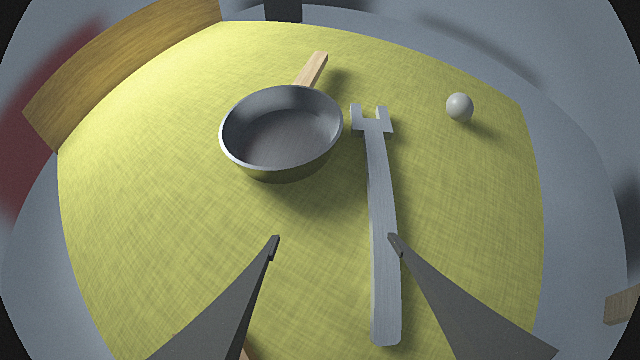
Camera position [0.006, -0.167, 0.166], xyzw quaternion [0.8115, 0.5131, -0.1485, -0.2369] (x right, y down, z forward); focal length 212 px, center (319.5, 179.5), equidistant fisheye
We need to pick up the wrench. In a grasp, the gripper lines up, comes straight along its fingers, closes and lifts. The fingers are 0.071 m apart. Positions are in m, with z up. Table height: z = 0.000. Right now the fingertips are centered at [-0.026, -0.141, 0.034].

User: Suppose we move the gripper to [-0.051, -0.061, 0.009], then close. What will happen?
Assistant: It's held firmly, and lifts cleanly.

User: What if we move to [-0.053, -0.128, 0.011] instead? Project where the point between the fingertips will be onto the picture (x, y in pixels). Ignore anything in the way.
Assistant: [331, 210]

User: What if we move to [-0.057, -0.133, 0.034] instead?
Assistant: [324, 194]

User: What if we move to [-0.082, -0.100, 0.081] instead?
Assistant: [354, 108]

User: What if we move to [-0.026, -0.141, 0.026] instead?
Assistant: [333, 240]

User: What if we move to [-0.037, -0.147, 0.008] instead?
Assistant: [318, 238]

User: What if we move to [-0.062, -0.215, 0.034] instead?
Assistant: [216, 231]
